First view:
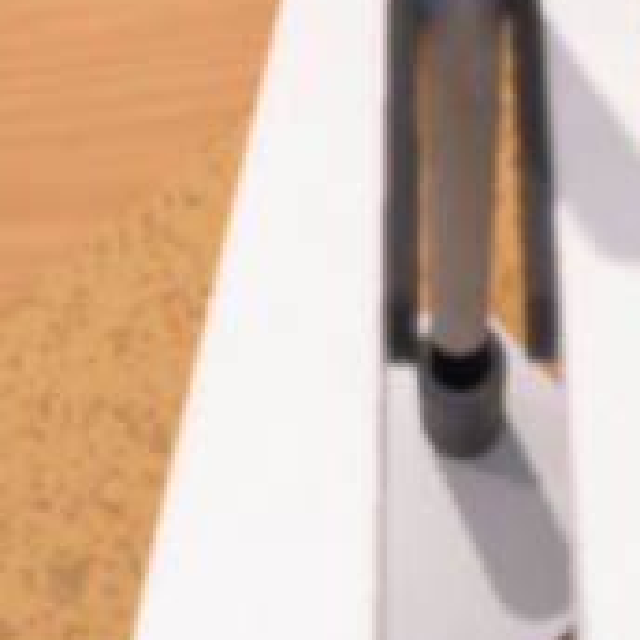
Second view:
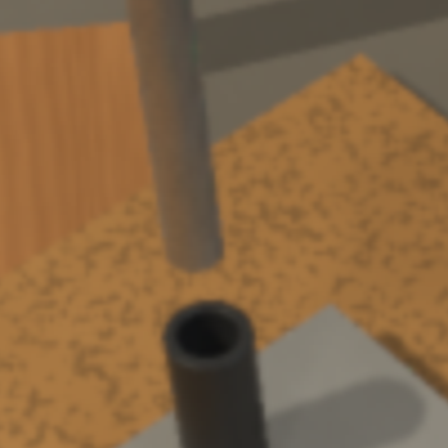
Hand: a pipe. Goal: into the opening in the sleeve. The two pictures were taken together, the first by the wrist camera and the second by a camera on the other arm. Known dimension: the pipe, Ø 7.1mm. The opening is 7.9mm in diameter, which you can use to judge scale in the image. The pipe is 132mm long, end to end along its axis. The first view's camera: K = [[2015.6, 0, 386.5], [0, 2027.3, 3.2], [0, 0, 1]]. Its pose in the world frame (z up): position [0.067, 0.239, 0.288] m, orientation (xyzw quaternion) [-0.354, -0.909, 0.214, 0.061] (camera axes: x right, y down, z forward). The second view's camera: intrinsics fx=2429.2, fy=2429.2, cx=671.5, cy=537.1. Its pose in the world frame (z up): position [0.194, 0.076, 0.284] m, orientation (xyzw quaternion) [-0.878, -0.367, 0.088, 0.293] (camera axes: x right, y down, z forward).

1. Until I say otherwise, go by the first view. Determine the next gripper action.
It's lined up and straight, so guide it straight in.
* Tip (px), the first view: (458, 323)
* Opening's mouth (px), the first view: (461, 360)
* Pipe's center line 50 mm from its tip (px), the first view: (460, 169)
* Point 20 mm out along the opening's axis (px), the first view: (459, 313)
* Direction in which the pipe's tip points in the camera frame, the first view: [0.03, 0.43, 0.90]
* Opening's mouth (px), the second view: (208, 332)
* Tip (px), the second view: (194, 251)
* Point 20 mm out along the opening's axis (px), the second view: (192, 224)
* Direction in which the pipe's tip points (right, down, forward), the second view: [-0.06, 0.59, 0.81]
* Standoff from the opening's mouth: 15.5 mm
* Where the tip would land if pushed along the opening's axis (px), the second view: (206, 333)
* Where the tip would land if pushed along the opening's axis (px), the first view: (459, 359)
